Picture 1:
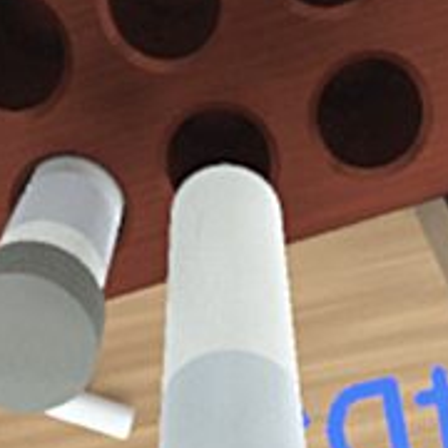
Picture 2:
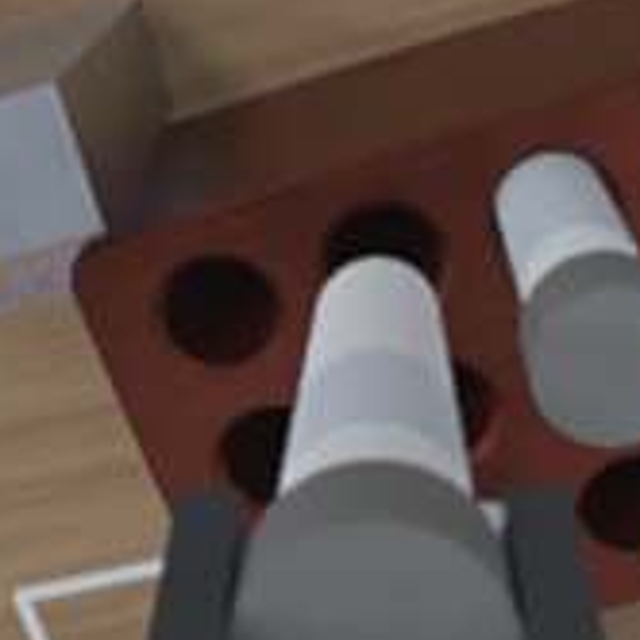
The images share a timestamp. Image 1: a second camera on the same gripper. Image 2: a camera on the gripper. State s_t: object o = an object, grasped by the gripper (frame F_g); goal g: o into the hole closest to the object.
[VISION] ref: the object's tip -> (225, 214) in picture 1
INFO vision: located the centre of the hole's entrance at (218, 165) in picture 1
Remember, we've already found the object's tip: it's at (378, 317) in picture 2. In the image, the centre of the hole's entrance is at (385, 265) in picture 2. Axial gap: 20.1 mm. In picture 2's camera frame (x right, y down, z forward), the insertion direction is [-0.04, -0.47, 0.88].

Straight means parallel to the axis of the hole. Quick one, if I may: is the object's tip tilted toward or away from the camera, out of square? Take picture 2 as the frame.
Away
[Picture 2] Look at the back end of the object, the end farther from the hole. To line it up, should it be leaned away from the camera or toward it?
Away
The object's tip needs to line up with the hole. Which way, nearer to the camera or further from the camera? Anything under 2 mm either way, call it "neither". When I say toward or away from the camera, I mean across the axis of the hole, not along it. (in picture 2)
neither
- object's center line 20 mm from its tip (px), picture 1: (228, 291)
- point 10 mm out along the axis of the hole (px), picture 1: (218, 185)
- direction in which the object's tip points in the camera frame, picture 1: [-0.05, -0.66, 0.75]
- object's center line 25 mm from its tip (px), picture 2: (377, 372)
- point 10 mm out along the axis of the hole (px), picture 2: (386, 293)
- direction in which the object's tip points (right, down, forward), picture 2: [-0.03, -0.33, 0.94]
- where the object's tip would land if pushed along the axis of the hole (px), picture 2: (377, 259)
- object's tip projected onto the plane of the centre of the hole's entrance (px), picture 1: (225, 171)
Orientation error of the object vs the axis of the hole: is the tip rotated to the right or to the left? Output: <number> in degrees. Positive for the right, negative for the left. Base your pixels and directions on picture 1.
-1
